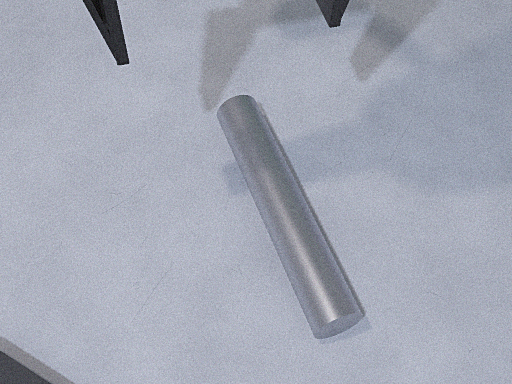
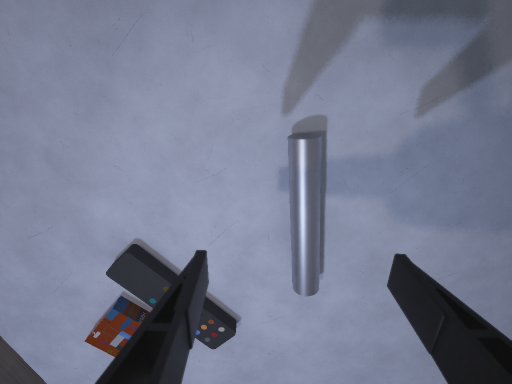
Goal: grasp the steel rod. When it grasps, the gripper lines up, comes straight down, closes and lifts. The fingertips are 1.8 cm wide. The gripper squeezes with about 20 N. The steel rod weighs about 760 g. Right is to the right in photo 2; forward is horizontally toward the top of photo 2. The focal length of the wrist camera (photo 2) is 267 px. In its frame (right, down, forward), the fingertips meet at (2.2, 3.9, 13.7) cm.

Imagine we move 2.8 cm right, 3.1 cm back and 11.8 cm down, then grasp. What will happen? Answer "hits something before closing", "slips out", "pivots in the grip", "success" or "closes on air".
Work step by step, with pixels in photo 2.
Open fingertips: (261, 215) and (358, 216)
Their height above the table: 0.9 cm
Way in: clear.
The fingers overlap it by 1.9 cm from their tips.
Width at the pads: 2.8 cm
Once gripped, the pads press on it head-on.
Weight: about 760 g
Center of mass: (305, 220), 0.2 cm horizontally from the middle of where it's gripped
The pads can hold that.
Answer: success

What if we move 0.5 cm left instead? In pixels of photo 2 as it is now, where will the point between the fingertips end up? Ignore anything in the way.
(289, 268)

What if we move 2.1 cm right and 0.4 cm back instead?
(339, 275)

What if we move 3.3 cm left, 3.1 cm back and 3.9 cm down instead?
(240, 268)
